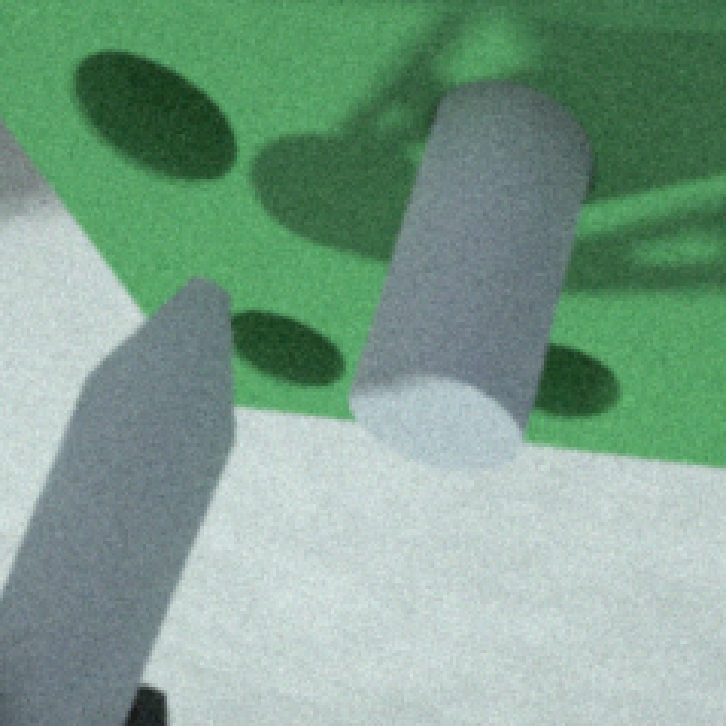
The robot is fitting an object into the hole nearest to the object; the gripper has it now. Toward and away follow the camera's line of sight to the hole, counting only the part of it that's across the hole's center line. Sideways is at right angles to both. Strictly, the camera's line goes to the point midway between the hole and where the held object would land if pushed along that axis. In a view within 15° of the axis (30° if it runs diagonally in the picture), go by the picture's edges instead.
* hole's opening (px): (156, 124)
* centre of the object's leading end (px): (211, 285)
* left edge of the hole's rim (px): (73, 78)
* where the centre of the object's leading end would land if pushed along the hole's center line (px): (244, 197)
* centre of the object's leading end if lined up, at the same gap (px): (118, 215)
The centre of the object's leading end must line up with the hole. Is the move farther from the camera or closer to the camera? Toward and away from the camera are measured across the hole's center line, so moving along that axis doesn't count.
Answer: closer
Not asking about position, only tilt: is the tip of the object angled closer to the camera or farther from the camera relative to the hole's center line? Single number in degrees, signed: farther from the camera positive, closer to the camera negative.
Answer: -22
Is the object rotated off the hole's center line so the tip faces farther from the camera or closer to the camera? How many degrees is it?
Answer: closer, 22°
